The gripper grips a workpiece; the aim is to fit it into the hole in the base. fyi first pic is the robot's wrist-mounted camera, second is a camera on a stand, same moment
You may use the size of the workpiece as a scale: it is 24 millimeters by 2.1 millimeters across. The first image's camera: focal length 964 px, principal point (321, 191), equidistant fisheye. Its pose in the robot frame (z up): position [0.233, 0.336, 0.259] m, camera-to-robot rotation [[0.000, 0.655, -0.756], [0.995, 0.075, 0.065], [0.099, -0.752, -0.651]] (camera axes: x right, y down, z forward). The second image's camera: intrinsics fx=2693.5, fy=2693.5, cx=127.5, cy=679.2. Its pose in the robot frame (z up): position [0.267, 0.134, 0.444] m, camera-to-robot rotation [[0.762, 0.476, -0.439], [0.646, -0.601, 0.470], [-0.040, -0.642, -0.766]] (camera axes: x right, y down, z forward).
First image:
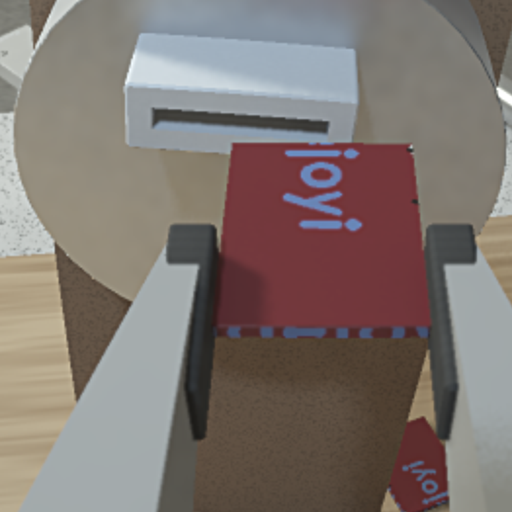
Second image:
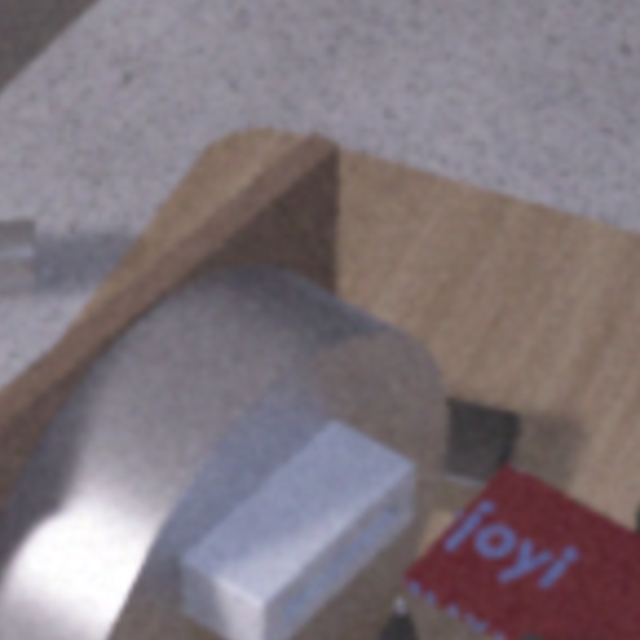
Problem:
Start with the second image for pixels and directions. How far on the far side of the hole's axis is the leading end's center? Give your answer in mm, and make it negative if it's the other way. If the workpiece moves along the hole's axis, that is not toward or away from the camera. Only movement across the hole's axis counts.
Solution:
3.1
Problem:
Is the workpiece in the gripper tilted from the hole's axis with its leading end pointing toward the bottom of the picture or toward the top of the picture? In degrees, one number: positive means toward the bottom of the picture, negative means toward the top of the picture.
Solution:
-1
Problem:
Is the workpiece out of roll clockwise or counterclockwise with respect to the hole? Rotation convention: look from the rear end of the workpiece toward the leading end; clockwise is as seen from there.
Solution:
counterclockwise
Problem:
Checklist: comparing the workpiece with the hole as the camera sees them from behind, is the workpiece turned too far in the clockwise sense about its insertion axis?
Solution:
No
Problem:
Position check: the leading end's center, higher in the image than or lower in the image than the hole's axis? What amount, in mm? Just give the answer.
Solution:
12.1 mm higher
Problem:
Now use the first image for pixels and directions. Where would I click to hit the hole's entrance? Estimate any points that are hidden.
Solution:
(239, 125)
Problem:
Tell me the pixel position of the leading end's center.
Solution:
(322, 148)
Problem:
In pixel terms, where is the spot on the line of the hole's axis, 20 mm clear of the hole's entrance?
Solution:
(229, 218)
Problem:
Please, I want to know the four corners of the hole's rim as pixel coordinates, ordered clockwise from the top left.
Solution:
(151, 107), (329, 121), (326, 142), (151, 129)
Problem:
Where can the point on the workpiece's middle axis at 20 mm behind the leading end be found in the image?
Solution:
(321, 254)
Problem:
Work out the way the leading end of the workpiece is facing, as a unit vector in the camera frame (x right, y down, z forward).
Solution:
[0.00, -0.66, 0.75]
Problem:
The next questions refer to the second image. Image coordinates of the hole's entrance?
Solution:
(340, 562)
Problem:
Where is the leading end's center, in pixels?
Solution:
(454, 522)
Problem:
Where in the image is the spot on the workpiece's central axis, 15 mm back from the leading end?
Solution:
(547, 574)
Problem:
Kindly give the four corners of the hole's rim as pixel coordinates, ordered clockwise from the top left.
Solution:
(281, 609), (398, 497), (397, 517), (281, 628)
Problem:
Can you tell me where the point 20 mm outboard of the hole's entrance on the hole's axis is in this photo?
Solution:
(461, 631)
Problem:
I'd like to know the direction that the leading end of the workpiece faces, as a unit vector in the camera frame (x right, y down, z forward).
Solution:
[-0.76, -0.49, 0.43]
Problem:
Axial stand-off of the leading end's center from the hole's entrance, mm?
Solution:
10.2 mm
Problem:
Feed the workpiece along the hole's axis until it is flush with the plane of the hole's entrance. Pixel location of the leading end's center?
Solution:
(393, 488)
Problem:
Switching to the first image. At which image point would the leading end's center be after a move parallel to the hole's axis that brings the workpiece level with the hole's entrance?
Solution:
(322, 103)
